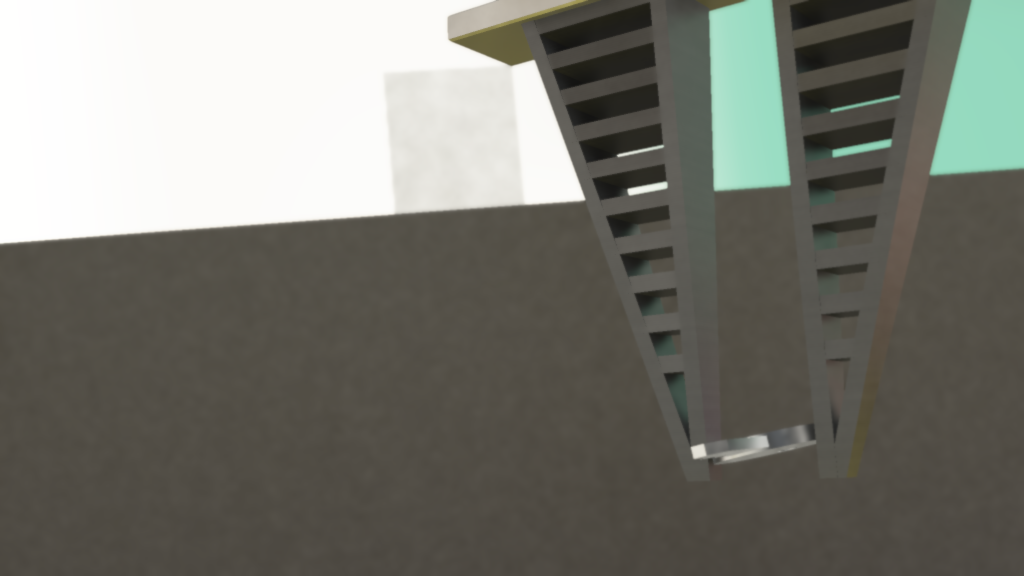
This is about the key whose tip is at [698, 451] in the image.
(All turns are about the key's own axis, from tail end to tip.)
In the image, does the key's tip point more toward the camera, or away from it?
toward

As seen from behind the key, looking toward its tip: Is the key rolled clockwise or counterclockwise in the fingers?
clockwise

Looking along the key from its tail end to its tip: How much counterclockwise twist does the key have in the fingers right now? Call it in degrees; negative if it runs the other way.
-10.5
